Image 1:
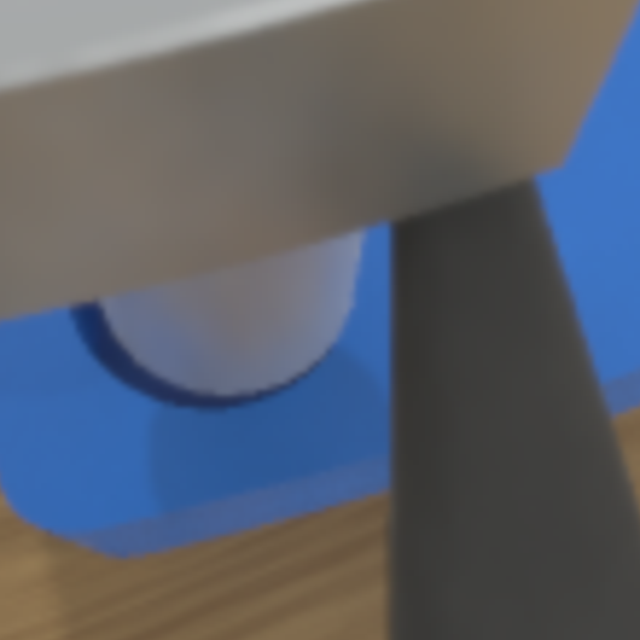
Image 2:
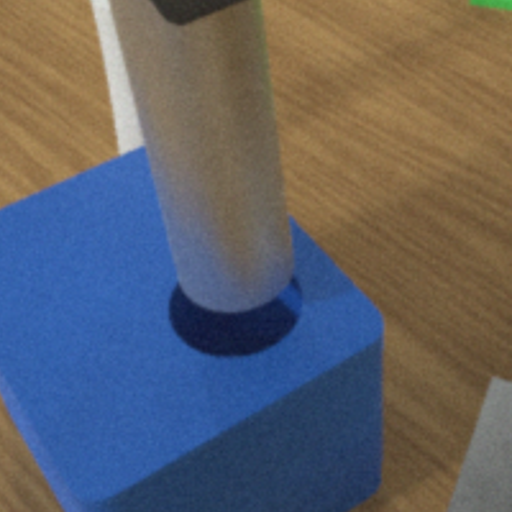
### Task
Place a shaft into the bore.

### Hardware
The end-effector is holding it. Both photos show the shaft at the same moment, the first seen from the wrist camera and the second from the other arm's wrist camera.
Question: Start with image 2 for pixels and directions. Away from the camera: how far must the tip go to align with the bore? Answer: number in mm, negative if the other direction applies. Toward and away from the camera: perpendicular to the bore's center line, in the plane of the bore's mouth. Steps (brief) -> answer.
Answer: Tip at (237, 275), bore at (235, 302)
Gap along the axis ≈ 4.4 mm
Pushed straight in, it lands at (240, 293)
Its miss has a component of 8.4 px away from the camera
Scale that way ≈ 4.9 px/mm
Offset = 8.4 / 4.9 = 1.7 mm
=> -1.7
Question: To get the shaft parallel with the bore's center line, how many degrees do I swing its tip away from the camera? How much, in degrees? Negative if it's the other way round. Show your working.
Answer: If it were straight, the shaft would be seen about 41° from end-on
It's seen about 42° from end-on
Its top leans 42 - 41 = 1° away from the camera, so its tip points towards the camera
=> 1
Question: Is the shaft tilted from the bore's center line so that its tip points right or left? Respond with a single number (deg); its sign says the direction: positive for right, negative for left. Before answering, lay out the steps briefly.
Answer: Tip at (237, 275)
30 mm back along its center line: (210, 126)
If it were straight, that would be at (215, 128)
The difference has a component of 5.5 px left
At about 7.59 px/mm, that's 5.5 / 7.59 = 0.7 mm
Its top leans asin(0.7 / 30) = 1° that way, so its tip points right
=> 1
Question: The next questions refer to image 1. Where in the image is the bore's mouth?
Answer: (208, 279)
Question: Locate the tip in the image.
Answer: (227, 285)
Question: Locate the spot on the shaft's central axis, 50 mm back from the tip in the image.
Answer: (206, 113)
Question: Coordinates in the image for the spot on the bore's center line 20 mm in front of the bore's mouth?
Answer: (193, 231)
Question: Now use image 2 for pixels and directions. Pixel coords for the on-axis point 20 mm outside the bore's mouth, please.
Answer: (221, 214)
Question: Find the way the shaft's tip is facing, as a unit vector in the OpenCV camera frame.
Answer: [0.04, 0.69, 0.72]
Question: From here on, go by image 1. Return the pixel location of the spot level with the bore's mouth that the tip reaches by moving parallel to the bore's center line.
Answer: (230, 294)
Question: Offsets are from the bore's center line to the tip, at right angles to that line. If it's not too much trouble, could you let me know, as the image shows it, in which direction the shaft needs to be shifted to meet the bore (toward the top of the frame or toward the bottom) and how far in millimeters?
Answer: Toward the top of the frame, 1.2 mm
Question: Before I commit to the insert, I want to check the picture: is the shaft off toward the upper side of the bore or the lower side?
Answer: It's off toward the lower side in the picture.
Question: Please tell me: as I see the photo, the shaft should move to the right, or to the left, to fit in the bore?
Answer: To the left
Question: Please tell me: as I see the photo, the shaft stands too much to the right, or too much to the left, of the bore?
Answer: Too much to the right
